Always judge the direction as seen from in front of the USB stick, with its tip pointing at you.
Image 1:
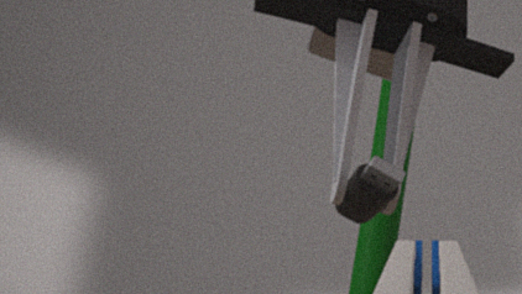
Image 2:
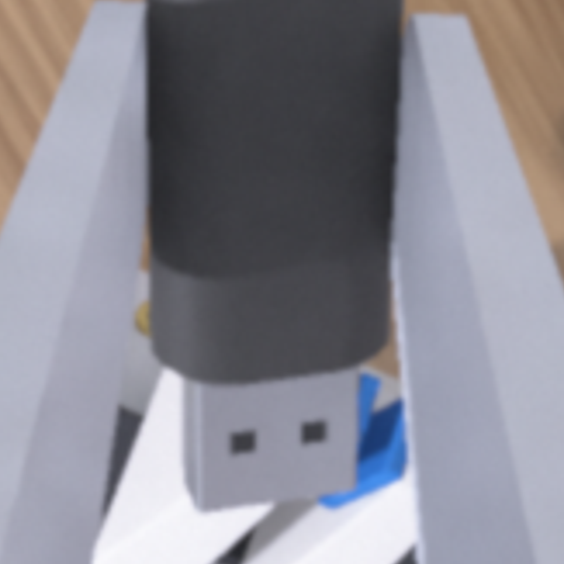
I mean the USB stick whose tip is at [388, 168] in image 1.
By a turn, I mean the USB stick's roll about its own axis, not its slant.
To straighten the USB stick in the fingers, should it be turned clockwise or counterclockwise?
counterclockwise
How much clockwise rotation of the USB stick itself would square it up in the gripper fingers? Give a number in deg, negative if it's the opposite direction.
-18
